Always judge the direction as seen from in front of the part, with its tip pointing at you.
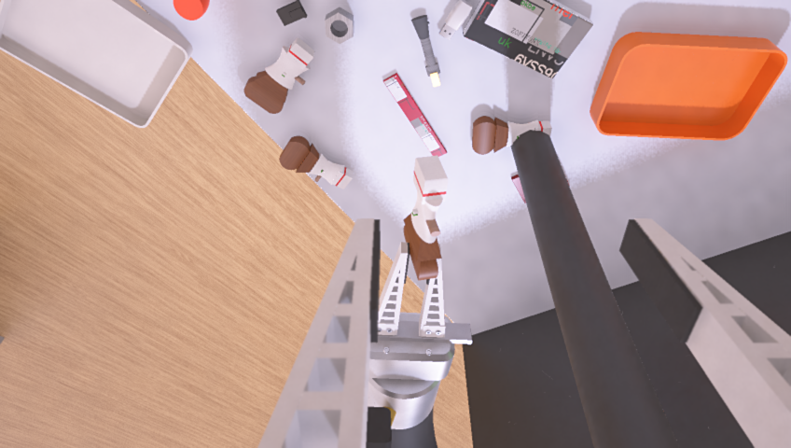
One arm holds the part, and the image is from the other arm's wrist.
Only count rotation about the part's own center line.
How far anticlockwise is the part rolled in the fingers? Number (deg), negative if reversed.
13
